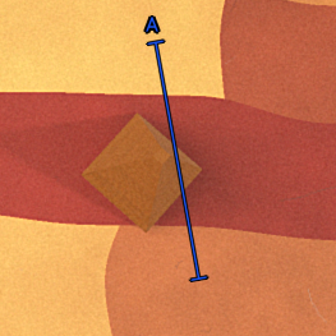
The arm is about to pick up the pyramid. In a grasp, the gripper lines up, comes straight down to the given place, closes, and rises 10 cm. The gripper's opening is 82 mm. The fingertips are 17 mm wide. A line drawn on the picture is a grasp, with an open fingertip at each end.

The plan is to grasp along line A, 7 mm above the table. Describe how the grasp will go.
It slips out as the fingers close.
